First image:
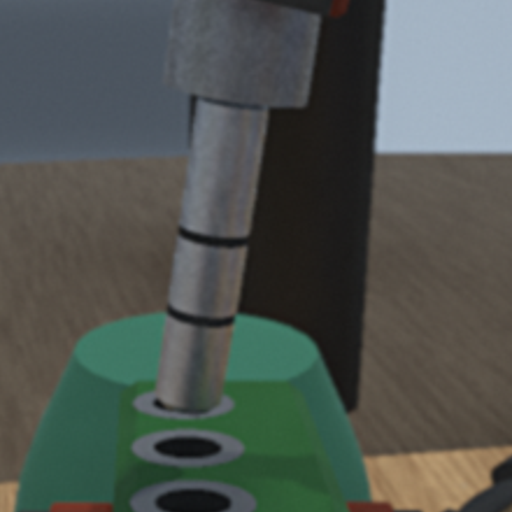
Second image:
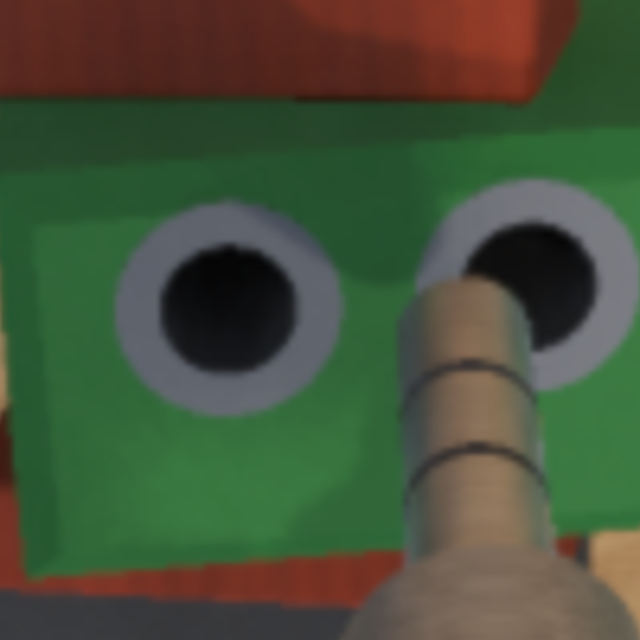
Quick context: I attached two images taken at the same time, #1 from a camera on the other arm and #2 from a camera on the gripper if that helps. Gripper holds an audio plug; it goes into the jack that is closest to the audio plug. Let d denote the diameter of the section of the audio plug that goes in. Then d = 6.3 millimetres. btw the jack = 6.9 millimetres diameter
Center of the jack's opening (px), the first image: (188, 447)
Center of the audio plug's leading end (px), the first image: (186, 406)
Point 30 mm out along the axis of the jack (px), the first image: (190, 143)
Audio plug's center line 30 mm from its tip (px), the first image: (234, 92)
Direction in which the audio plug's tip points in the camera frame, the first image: [-0.13, 0.91, 0.39]
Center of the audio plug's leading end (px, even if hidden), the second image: (461, 326)
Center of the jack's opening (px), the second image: (529, 286)
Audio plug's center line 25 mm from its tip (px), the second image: (485, 610)
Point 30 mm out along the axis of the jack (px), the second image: (622, 531)
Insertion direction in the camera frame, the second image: [-0.05, -0.39, 0.92]
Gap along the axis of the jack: 0.0056 m
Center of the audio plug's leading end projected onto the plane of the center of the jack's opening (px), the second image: (448, 287)
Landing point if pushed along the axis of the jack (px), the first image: (186, 461)
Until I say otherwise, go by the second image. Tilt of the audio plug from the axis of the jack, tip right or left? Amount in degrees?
Right, 6°
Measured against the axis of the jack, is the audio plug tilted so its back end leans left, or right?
Left
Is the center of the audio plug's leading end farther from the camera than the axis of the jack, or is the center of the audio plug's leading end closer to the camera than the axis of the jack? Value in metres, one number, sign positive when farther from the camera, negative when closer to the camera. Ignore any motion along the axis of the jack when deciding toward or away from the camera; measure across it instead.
-0.0014
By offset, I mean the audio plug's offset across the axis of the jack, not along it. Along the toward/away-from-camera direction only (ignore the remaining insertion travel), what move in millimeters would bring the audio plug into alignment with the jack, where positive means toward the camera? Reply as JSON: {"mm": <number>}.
{"mm": -1.4}
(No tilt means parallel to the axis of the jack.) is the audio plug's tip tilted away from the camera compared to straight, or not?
no
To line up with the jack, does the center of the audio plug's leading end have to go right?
Yes
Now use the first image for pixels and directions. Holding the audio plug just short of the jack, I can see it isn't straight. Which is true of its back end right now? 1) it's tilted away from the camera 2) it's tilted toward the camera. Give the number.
2
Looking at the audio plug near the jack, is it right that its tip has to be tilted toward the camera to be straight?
Yes
